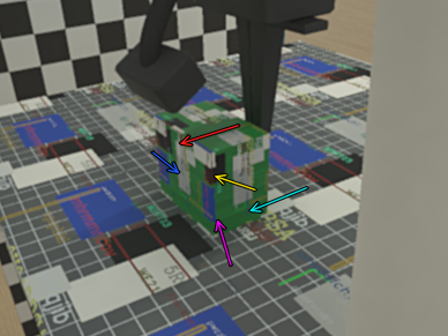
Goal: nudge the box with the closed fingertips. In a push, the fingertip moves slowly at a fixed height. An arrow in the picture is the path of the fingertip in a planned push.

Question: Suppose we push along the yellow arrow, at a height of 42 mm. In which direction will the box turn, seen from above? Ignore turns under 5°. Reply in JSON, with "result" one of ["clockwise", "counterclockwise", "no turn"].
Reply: {"result": "clockwise"}

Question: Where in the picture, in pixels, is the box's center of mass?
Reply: (210, 165)

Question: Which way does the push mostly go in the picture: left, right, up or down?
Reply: left

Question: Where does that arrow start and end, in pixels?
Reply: From (255, 189) to (216, 176)
